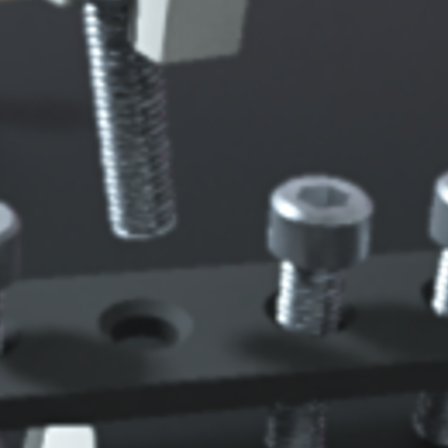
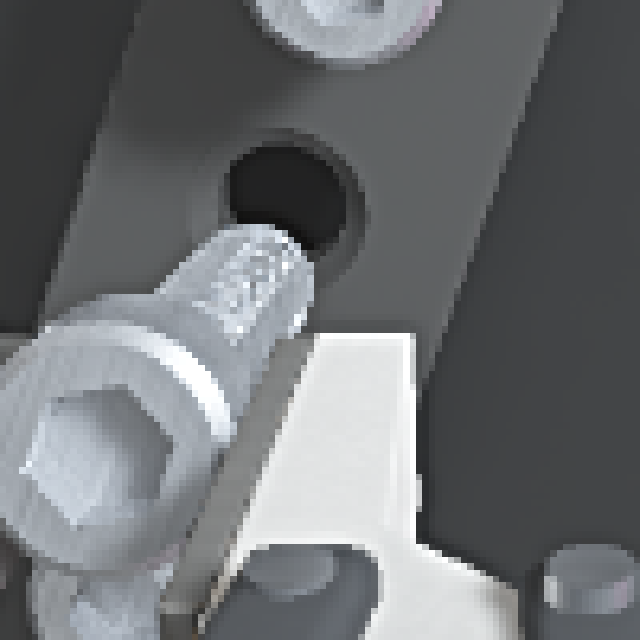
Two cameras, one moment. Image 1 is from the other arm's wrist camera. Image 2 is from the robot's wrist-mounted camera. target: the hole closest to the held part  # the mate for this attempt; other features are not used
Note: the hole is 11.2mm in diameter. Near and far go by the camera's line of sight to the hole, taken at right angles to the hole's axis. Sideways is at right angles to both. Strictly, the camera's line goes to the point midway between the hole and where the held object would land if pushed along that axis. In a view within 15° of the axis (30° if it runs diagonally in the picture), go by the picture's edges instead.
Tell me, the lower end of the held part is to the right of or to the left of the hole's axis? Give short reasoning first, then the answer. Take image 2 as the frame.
Leading end at (251, 284), hole at (277, 213)
Gap along the axis ≈ 17.4 mm
Pushed straight in, it lands at (291, 213)
Its miss has a component of 12.0 px to the right
Scale that way ≈ 11.92 px/mm
Offset = 12.0 / 11.92 = 1.0 mm
Answer: Right
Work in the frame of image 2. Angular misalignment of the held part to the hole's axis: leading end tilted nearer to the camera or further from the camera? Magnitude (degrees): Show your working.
If it were straight, the held part would be seen about 23° from end-on
It's seen about 16° from end-on
Its tail end leans 23 - 16 = 7° nearer to the camera, so its leading end points further from the camera
Answer: Further, 7 deg
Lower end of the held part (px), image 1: (144, 223)
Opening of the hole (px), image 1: (145, 323)
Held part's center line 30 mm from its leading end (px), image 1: (124, 41)
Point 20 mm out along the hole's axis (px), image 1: (149, 211)
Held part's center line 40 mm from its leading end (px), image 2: (132, 419)
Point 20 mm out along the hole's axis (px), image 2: (230, 296)
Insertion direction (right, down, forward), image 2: [0.00, -0.21, 0.98]
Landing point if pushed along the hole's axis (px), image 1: (141, 319)
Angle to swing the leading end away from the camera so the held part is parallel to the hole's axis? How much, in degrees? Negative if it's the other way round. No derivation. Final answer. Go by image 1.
-4
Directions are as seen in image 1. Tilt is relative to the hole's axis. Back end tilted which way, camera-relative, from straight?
Toward the camera.
